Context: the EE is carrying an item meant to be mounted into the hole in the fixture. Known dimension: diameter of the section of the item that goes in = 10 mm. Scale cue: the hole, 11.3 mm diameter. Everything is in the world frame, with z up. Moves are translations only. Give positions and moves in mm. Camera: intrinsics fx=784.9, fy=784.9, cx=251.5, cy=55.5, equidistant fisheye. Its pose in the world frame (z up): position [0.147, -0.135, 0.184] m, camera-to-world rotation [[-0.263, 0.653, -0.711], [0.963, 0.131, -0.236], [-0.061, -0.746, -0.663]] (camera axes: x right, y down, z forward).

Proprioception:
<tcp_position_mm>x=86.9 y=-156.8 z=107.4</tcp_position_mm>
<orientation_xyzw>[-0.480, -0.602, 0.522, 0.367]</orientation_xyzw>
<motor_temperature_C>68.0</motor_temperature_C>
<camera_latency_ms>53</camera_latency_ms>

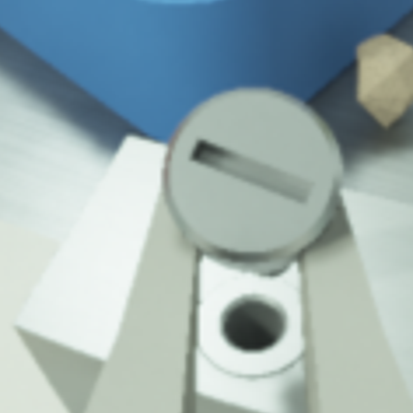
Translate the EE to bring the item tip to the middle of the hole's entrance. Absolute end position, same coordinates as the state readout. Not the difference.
x=88.9 y=-160.2 z=84.3

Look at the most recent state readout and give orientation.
[-0.480, -0.602, 0.522, 0.367]
